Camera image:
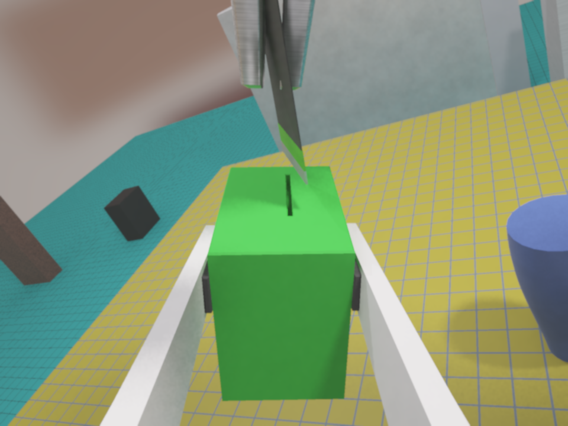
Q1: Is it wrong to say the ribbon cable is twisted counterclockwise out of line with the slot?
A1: No
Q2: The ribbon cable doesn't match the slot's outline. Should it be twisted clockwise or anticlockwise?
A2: clockwise
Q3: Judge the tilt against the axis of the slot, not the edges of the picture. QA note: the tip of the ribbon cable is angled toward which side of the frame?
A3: Right
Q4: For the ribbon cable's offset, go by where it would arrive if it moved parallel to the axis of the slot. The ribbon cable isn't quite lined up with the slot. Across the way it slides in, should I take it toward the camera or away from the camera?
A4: toward
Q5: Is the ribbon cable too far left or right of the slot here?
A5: right
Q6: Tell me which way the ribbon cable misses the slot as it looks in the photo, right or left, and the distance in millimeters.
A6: Right, 1.6 millimeters
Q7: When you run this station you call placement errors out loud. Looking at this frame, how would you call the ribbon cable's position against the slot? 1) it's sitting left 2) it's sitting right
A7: 2
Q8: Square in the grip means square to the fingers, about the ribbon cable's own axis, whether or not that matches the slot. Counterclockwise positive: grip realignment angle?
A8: -16°
